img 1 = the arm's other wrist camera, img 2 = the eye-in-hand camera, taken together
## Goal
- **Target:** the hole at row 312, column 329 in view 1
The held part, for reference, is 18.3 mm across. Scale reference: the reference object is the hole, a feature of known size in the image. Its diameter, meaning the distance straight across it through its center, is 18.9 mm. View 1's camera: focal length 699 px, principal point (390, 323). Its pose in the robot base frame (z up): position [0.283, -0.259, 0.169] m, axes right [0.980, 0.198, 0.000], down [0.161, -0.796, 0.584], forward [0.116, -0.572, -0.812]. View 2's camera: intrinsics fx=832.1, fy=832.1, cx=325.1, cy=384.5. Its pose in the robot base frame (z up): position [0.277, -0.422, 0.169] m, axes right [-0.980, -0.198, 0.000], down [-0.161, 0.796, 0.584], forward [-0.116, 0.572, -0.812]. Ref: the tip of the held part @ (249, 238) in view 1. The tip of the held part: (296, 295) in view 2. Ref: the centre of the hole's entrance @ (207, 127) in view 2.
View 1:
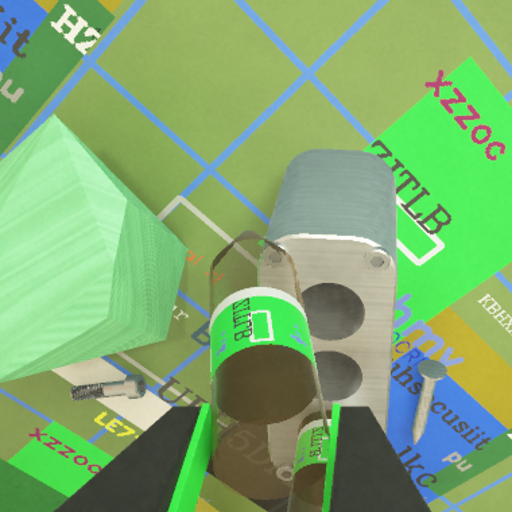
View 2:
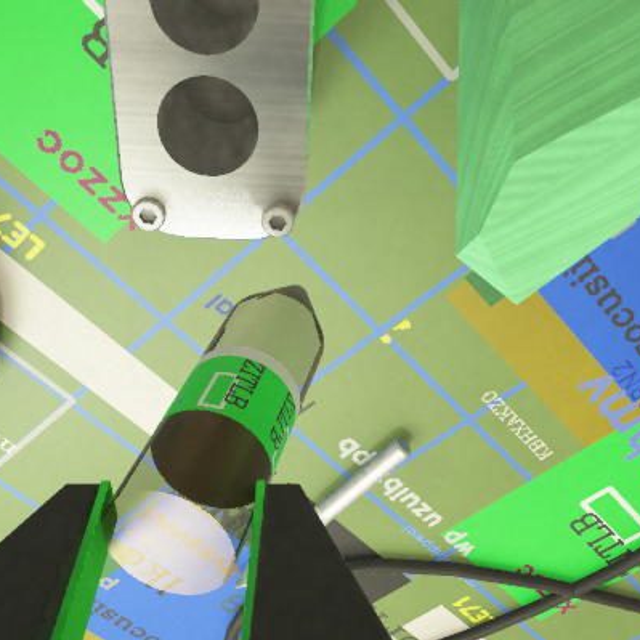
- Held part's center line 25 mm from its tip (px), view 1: (256, 299)
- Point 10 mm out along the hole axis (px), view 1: (327, 334)
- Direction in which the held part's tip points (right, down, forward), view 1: [-0.21, -0.59, 0.78]
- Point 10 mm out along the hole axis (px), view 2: (201, 146)
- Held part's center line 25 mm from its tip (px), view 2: (261, 363)
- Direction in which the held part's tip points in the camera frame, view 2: [0.21, -0.55, 0.80]
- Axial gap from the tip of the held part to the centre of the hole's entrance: 11.9 mm
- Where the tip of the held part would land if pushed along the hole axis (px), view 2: (298, 266)
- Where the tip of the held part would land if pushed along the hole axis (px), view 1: (257, 215)
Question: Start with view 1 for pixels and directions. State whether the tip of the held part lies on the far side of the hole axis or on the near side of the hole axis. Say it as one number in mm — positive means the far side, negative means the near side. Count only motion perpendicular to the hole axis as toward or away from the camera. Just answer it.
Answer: -23.8
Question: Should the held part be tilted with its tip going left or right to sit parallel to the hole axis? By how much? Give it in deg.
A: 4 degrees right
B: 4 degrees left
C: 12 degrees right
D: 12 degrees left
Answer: C
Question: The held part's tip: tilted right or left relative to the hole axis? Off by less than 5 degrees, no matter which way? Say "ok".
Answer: Left
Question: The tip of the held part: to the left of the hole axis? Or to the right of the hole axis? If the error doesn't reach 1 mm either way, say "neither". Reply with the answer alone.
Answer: Left
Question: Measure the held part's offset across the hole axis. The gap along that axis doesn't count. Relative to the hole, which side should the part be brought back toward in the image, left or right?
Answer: Right
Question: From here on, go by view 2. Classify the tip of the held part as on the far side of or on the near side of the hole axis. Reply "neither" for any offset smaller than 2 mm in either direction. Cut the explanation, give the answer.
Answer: Far side
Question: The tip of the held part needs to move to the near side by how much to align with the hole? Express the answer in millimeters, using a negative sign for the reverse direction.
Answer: 25.0
